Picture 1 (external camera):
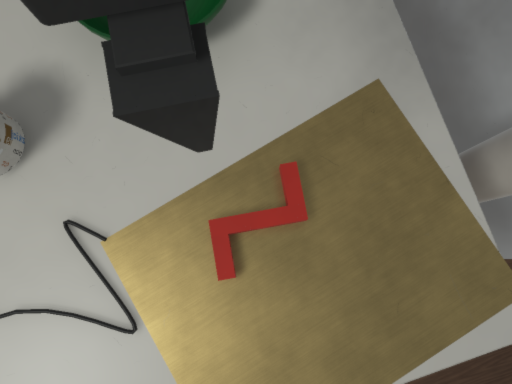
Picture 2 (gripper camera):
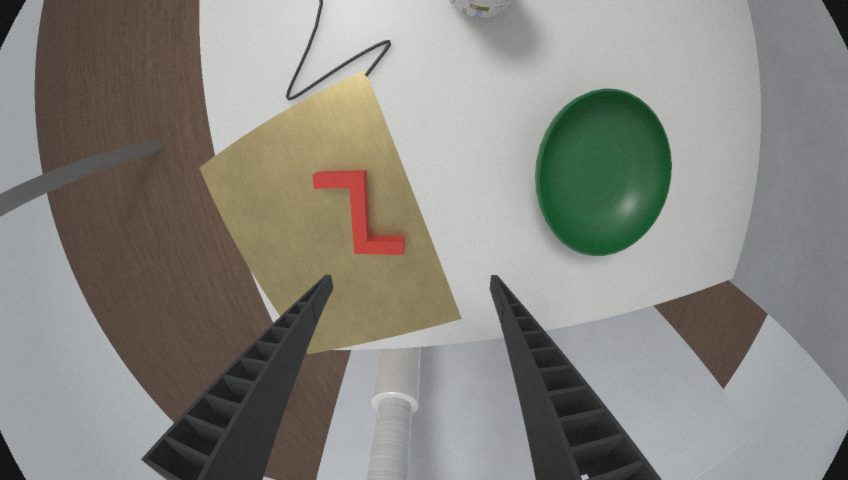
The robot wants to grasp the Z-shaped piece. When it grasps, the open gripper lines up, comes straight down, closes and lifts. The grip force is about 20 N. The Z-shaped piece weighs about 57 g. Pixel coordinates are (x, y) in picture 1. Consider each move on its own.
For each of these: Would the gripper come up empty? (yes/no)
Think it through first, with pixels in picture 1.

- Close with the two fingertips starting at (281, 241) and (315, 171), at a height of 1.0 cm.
Way in: clear.
The fingers overlap it by 0.8 cm from their tips.
They meet a corner or a slope.
That's too steep for friction to hold.
Answer: yes

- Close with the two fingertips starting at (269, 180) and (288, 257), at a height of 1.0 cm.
Way in: clear.
The fingers overlap it by 0.9 cm from their tips.
Width at the pads: 1.7 cm
Once gripped, the pads press on it head-on.
Weight: about 57 g
Center of mass: (258, 220), 2.2 cm horizontally from the middle of where it's gripped
The pads can hold that.
Answer: no

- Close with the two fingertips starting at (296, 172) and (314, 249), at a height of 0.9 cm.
Way in: a finger hits the Z-shaped piece at (298, 169).
Answer: yes

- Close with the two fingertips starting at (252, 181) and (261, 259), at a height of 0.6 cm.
Way in: clear.
The fingers overlap it by 1.2 cm from their tips.
Width at the pads: 1.7 cm
Once gripped, the pads press on it head-on.
Weight: about 57 g
Center of mass: (258, 220), 0.1 cm horizontally from the middle of where it's gripped
The pads can hold that.
Answer: no

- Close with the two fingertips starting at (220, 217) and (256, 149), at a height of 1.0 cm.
Way in: a finger hits the Z-shaped piece at (220, 217).
Answer: yes

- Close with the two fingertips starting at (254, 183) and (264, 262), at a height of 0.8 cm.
Way in: clear.
The fingers overlap it by 1.0 cm from their tips.
Width at the pads: 1.7 cm
Once gripped, the pads press on it head-on.
Weight: about 57 g
Center of mass: (258, 220), 0.1 cm horizontally from the middle of where it's gripped
The pads can hold that.
Answer: no
